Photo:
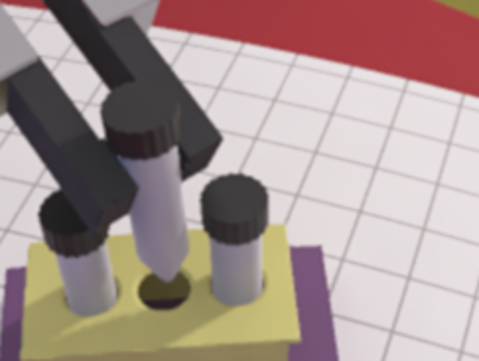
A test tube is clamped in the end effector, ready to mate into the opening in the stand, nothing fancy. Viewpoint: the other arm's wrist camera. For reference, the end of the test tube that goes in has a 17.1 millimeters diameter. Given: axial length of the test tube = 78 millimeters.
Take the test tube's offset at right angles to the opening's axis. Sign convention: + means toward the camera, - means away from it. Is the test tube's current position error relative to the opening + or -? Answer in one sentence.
The error is +.

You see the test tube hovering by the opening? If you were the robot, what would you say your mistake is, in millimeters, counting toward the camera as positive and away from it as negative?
+3.5 mm

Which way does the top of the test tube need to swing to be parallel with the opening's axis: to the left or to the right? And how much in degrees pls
1 deg right

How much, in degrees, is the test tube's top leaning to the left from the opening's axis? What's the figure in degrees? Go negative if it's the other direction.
1

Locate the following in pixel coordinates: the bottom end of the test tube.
(167, 276)

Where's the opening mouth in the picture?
(163, 287)

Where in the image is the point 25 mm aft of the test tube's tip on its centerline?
(159, 228)

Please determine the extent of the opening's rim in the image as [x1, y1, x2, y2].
[137, 266, 190, 309]

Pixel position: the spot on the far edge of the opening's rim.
(161, 266)

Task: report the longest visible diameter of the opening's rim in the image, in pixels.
54

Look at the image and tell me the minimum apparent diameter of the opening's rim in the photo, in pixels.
43

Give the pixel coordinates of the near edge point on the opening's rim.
(166, 309)

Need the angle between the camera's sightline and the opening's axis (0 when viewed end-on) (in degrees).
38

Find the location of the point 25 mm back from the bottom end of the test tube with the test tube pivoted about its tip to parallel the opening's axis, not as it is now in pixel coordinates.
(161, 227)

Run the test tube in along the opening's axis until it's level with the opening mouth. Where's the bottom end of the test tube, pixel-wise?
(170, 295)
